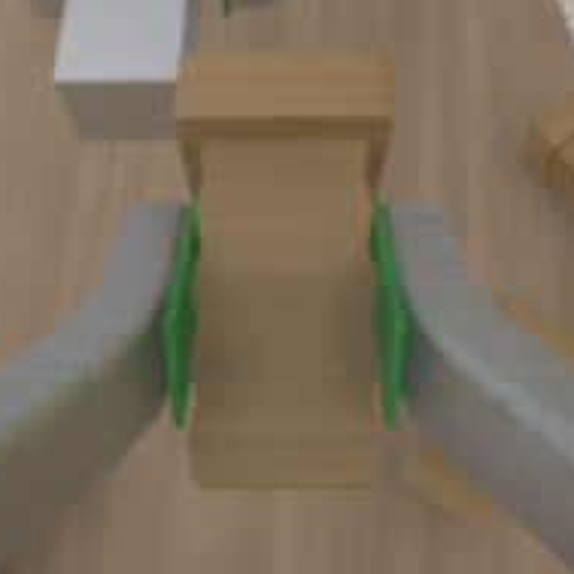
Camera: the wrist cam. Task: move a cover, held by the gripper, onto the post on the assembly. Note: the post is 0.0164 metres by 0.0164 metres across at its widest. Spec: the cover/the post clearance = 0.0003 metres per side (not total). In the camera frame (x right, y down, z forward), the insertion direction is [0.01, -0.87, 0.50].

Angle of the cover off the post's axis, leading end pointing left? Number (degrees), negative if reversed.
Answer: 0

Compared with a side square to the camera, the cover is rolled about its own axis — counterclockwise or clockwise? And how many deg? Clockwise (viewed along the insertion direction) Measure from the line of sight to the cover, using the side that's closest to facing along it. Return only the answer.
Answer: 0°

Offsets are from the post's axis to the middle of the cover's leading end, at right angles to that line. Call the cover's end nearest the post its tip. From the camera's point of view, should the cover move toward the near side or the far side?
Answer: Toward the far side.
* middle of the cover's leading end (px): (283, 101)
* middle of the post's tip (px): (126, 112)
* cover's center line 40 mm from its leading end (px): (284, 416)
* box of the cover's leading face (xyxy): [176, 46, 389, 145]
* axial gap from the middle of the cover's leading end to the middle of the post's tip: 0 mm
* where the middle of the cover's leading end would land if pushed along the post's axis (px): (283, 100)
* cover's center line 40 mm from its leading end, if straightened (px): (284, 416)
